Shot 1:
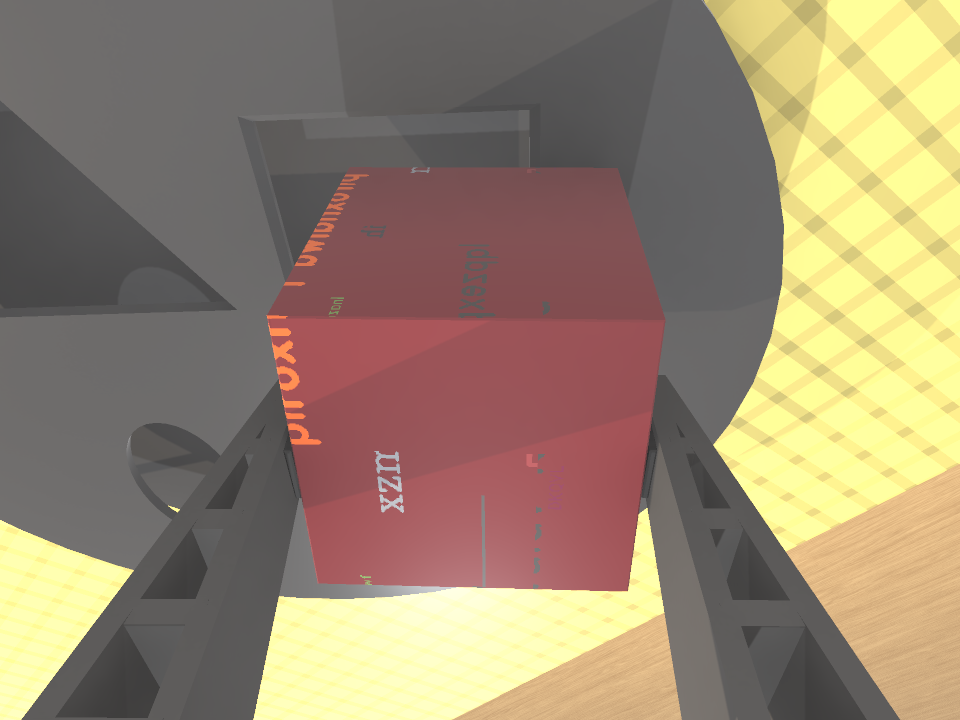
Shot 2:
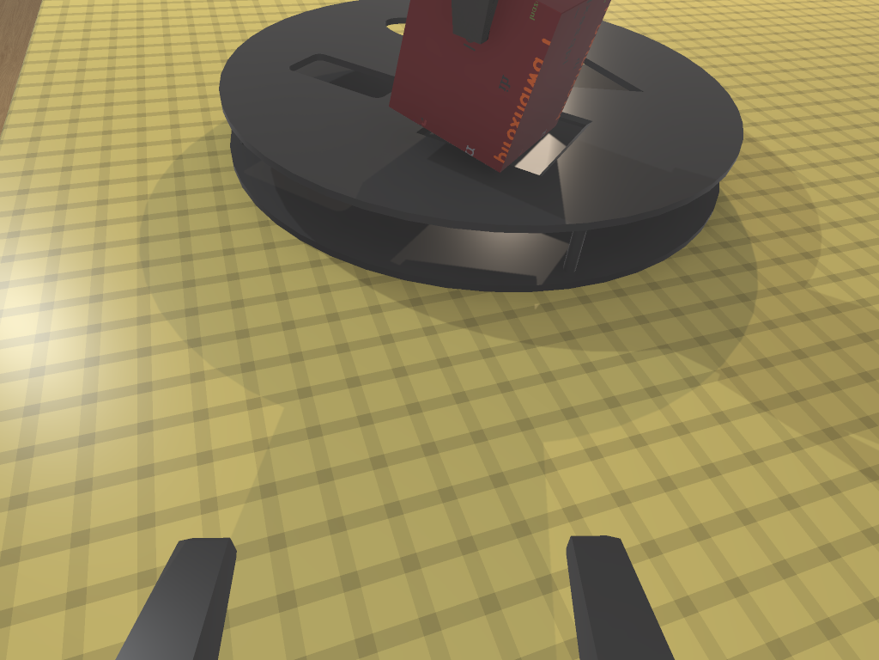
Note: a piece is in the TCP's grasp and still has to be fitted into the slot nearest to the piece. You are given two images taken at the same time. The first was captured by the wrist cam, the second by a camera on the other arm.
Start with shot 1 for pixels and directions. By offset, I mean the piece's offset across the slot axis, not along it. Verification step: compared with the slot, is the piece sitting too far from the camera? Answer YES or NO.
YES

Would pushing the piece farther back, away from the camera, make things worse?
Yes

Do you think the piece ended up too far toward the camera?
No

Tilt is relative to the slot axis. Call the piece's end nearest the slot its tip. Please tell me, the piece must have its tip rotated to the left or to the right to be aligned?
To the left.

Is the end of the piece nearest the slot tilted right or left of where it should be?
right

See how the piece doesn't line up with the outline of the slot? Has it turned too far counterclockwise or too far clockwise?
clockwise

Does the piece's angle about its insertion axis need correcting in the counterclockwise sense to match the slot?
Yes.

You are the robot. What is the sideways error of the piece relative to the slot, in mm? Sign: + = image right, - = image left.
+17.8 mm

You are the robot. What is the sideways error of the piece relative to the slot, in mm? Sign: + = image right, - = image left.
+17.8 mm

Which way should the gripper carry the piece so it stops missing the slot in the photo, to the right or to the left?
It should carry it to the left.

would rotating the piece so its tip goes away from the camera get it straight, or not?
no

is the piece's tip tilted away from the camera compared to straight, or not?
yes
